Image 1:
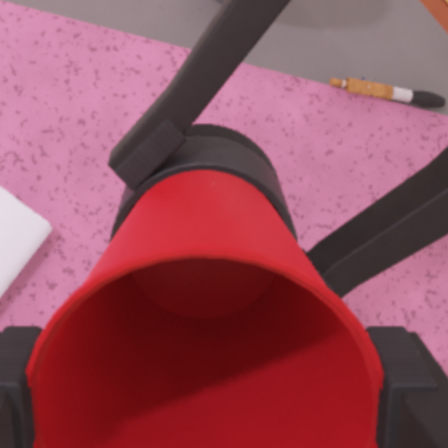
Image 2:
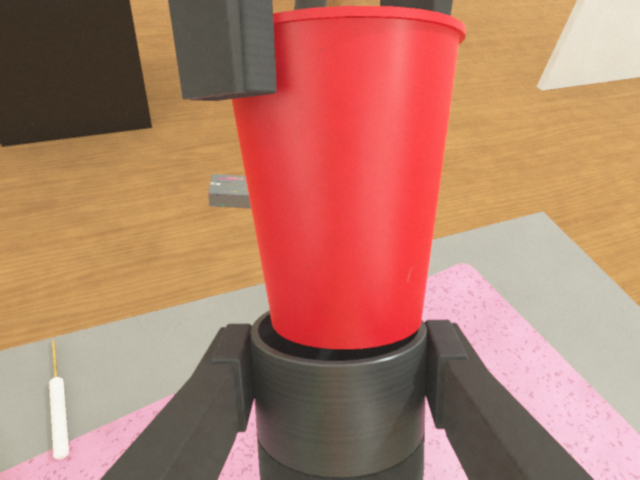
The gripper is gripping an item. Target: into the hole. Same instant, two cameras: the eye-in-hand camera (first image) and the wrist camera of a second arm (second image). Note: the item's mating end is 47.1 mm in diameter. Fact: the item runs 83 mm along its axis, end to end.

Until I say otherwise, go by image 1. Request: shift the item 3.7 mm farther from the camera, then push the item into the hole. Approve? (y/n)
Yes. It's already straight, so go ahead.
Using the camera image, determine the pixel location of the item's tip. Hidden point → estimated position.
[203, 247]
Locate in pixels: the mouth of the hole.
[203, 255]
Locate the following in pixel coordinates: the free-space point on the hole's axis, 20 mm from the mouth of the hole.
[203, 283]
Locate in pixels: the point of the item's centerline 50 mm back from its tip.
[203, 331]
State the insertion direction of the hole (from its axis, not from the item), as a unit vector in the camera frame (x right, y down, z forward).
[0.04, -0.30, 0.95]
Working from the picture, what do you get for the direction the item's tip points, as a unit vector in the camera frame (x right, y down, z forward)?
[0.04, -0.31, 0.95]
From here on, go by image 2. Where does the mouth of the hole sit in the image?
[337, 323]
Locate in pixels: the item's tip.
[346, 317]
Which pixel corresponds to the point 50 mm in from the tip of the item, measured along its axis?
[342, 158]
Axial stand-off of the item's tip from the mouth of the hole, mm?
3.3 mm
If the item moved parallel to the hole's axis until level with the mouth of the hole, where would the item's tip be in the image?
[346, 326]
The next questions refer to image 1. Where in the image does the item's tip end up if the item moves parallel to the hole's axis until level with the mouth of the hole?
[203, 243]
